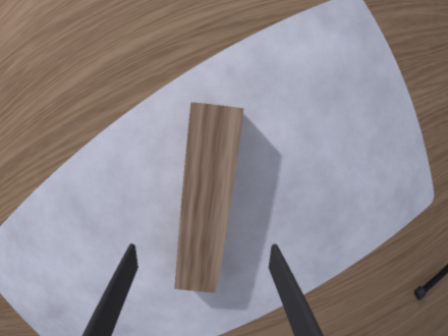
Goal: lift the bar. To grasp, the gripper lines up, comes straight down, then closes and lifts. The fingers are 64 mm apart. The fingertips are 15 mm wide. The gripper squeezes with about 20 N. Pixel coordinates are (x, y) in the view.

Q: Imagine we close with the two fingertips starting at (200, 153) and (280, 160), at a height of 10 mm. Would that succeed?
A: No
